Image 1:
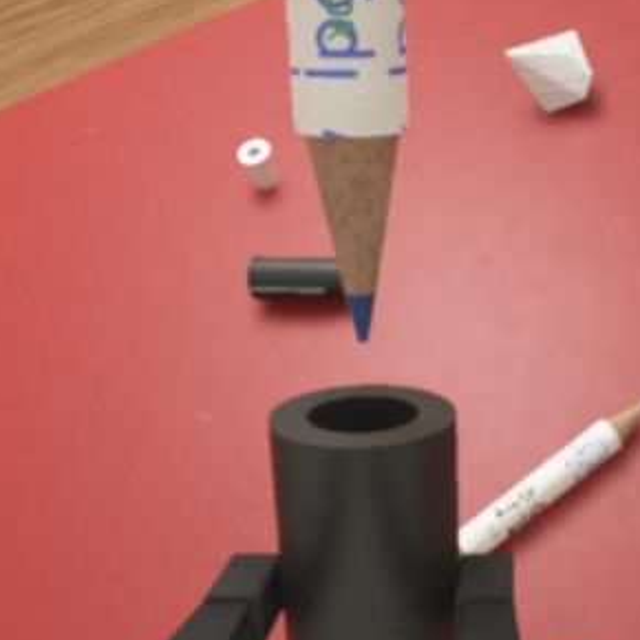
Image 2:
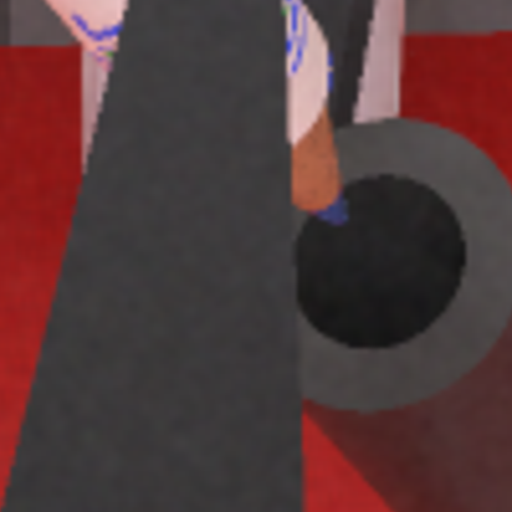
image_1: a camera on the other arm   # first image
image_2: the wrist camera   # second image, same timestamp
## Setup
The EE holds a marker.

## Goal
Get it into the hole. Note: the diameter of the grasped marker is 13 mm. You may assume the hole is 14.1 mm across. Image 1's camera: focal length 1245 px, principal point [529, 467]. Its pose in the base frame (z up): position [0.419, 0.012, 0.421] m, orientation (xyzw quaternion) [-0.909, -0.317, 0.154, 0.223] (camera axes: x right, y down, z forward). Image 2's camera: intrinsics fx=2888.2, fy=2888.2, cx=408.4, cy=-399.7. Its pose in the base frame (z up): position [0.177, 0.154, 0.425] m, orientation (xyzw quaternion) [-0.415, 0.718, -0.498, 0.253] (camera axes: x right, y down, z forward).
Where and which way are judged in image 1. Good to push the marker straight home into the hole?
Not yet. Move the marker 0.5 mm left. Then guide it straight in.
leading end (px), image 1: [363, 341]
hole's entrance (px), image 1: [362, 413]
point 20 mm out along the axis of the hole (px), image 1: [354, 255]
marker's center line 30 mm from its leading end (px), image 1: [350, 86]
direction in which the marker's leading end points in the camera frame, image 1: [0.00, 0.93, 0.38]
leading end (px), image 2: [338, 217]
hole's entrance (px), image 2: [377, 260]
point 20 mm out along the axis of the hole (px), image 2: [306, 162]
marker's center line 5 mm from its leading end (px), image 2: [320, 192]
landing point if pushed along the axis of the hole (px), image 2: [371, 261]
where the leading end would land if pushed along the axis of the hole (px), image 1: [367, 413]
